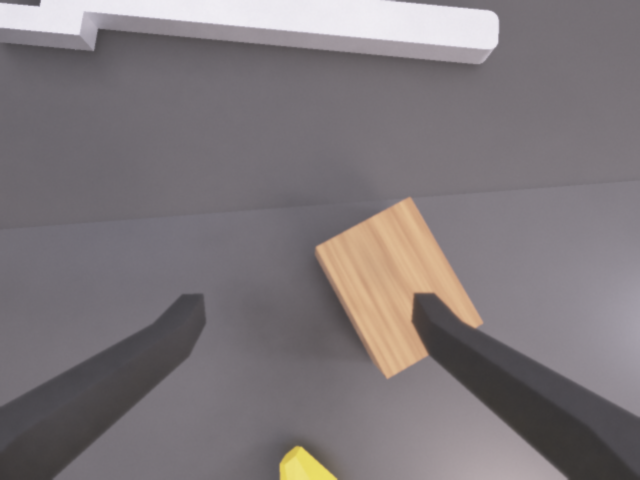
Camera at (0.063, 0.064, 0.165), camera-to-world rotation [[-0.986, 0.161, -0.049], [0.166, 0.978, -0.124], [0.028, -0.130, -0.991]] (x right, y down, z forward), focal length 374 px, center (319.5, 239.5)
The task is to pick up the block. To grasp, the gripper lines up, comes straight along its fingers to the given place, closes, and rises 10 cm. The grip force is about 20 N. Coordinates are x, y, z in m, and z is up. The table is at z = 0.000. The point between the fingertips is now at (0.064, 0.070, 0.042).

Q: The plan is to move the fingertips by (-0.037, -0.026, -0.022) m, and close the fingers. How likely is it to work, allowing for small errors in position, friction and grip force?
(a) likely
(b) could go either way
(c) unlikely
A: b

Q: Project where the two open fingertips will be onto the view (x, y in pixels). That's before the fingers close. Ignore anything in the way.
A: (305, 222) and (474, 222)

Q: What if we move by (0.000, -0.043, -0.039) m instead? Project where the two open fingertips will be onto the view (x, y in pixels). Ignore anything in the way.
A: (217, 205) and (369, 205)

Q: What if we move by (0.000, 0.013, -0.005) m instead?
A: (214, 347) and (415, 345)
